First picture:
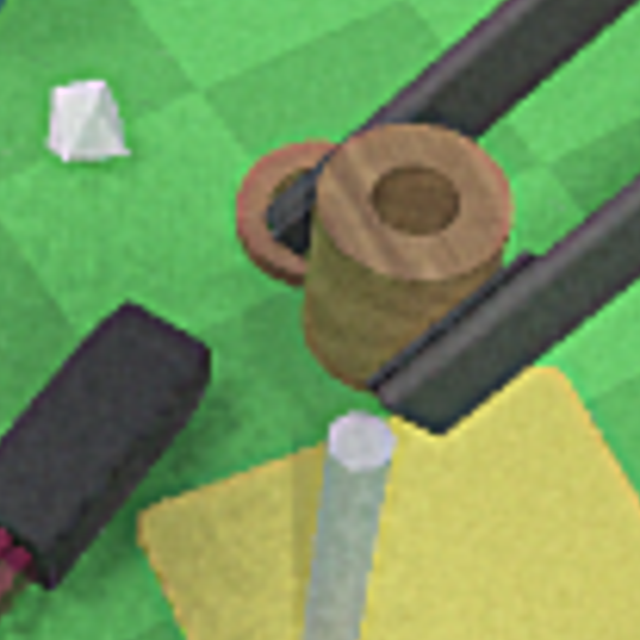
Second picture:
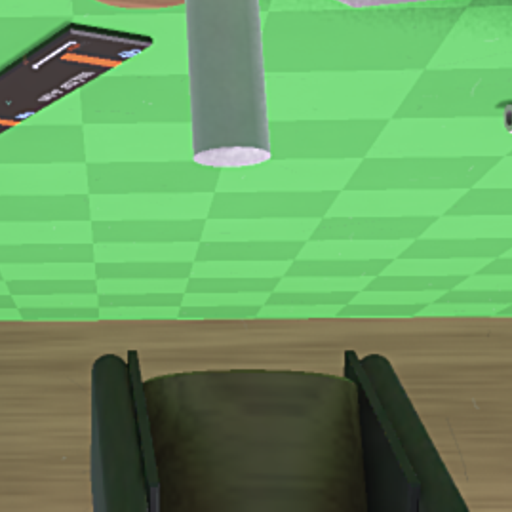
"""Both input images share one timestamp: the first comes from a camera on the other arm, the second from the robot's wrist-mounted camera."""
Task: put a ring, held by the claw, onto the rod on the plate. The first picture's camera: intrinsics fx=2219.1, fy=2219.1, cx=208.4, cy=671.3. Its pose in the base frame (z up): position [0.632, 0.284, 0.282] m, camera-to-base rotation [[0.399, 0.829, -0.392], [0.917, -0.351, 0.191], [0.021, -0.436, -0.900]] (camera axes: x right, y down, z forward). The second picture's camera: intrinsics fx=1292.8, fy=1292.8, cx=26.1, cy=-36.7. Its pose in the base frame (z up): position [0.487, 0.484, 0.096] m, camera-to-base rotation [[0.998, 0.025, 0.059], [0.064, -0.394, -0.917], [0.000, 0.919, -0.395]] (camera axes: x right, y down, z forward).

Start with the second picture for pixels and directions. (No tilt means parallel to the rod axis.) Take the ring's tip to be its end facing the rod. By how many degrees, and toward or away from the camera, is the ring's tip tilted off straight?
2 degrees, away from the camera.

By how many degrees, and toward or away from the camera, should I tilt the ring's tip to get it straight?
2 degrees, toward the camera.
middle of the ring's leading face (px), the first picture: (392, 324)
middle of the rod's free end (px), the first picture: (361, 441)
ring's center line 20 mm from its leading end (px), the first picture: (415, 203)
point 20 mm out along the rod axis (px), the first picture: (376, 343)
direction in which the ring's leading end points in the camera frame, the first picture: [-0.04, 0.46, 0.88]
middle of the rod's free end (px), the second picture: (231, 157)
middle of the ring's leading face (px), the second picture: (247, 384)
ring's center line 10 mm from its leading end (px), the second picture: (253, 501)
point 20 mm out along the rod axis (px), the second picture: (245, 364)
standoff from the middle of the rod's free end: 22.0 mm
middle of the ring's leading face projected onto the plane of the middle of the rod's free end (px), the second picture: (232, 152)
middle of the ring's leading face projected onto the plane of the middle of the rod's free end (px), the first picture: (374, 433)
